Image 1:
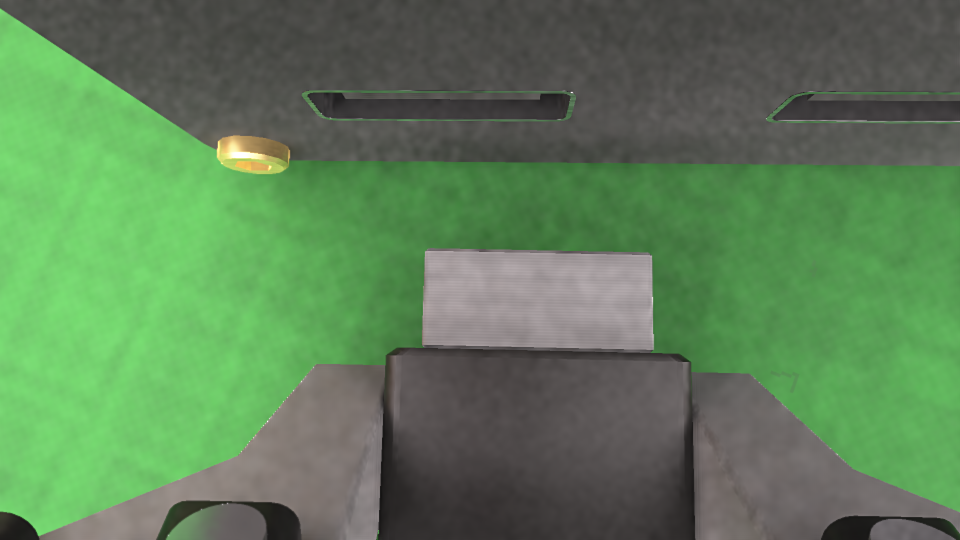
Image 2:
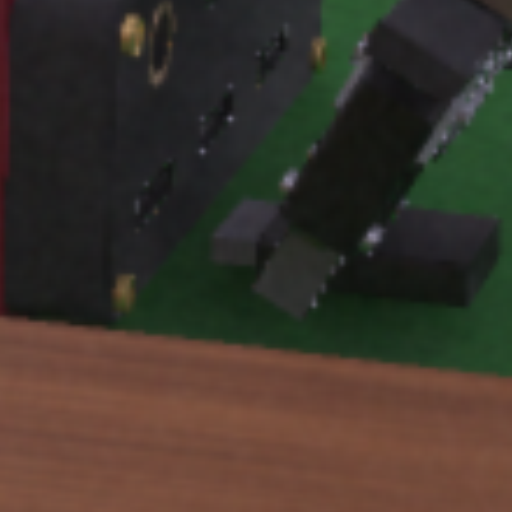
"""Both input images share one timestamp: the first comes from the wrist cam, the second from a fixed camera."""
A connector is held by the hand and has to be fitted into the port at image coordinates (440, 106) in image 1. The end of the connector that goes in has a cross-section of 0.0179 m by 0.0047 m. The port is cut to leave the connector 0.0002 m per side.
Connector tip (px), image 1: (536, 254)
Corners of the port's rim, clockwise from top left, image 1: (304, 91), (571, 92), (565, 119), (325, 118)
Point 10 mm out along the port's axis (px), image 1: (436, 243)
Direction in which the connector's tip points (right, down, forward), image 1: [0.02, -0.99, 0.13]
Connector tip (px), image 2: (226, 229)
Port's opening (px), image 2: (155, 192)
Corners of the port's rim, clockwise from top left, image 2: (173, 156), (172, 187), (137, 228), (138, 197)
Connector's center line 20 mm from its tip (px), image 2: (351, 245)
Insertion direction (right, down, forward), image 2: [-0.95, -0.15, 0.26]
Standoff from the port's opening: 9.6 mm
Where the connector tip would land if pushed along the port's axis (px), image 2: (168, 221)
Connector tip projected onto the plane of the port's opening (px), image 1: (537, 140)

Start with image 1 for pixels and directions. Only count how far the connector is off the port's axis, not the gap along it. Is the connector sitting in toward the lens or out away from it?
out

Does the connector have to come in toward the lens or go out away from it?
in

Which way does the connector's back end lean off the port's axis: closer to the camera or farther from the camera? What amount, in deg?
0.9° closer

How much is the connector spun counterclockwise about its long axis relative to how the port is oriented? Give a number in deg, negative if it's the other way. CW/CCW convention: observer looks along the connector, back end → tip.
-1.7

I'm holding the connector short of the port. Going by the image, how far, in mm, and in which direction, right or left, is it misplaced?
7.6 mm, right
